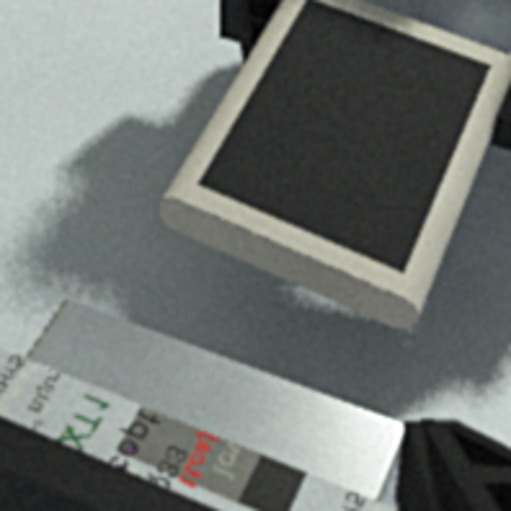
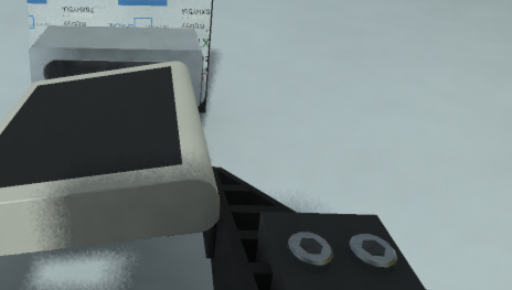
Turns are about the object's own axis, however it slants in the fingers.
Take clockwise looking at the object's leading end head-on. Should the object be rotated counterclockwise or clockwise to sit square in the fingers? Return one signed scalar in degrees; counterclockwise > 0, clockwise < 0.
10
